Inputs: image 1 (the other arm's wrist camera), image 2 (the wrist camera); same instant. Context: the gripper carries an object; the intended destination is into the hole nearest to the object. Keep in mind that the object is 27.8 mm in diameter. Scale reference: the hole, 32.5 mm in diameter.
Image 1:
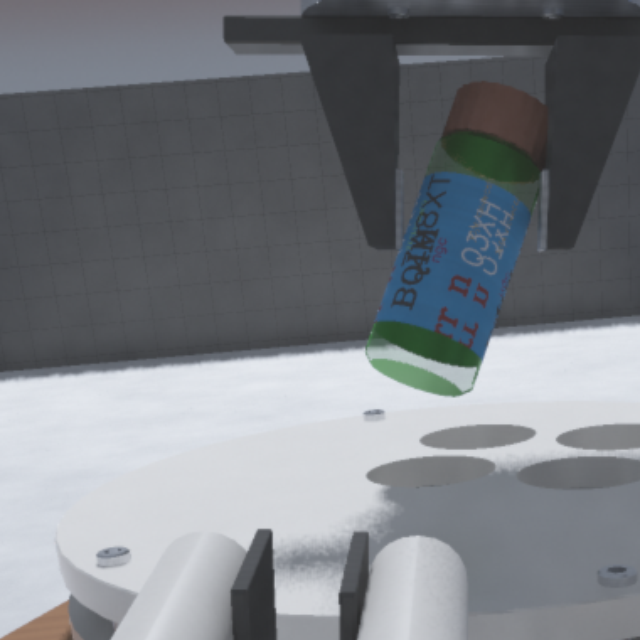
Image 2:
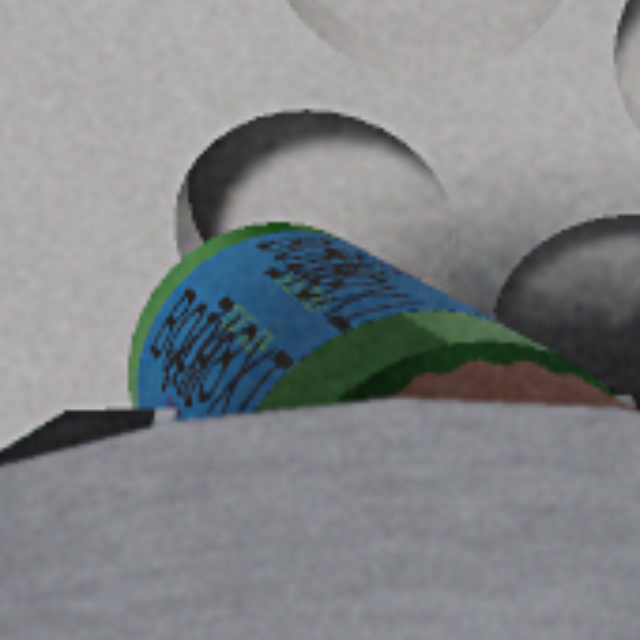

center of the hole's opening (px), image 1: (430, 470)
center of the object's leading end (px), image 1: (416, 378)
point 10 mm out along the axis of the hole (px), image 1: (427, 430)
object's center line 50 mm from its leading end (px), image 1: (481, 185)
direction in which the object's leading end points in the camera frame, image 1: [-0.32, 0.95, -0.04]
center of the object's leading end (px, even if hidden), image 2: (267, 357)
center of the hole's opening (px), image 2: (315, 235)
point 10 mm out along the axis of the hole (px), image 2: (303, 284)
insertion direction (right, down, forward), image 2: [0.01, -0.45, 0.89]
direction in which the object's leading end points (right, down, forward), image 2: [-0.38, -0.06, 0.92]
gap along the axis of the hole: 23.0 mm
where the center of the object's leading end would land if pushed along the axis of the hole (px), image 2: (299, 235)
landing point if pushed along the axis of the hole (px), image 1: (423, 471)
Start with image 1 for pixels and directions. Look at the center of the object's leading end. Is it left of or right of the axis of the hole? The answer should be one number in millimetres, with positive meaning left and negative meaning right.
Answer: 1.8
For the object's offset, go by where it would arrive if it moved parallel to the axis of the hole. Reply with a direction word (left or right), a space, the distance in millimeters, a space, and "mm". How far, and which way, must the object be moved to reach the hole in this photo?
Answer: right 1.8 mm
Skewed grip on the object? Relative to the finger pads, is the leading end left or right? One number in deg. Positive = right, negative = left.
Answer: -18
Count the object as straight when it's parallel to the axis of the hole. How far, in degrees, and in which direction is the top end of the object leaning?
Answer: 23° to the right
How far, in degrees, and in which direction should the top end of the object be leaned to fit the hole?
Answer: 23° to the left
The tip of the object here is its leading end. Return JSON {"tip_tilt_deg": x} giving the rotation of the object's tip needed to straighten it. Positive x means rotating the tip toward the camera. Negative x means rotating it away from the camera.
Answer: {"tip_tilt_deg": -23}
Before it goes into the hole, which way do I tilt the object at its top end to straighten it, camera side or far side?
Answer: Camera side
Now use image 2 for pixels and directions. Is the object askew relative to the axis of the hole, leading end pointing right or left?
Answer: left
